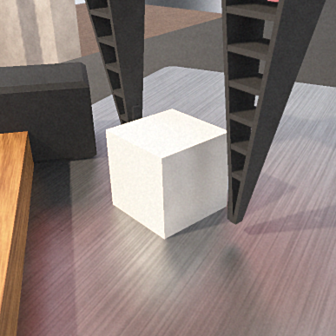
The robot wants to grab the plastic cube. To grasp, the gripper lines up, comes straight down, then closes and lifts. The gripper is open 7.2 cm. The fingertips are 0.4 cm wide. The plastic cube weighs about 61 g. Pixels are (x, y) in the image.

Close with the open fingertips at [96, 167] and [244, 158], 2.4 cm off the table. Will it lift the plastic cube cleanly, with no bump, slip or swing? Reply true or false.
true
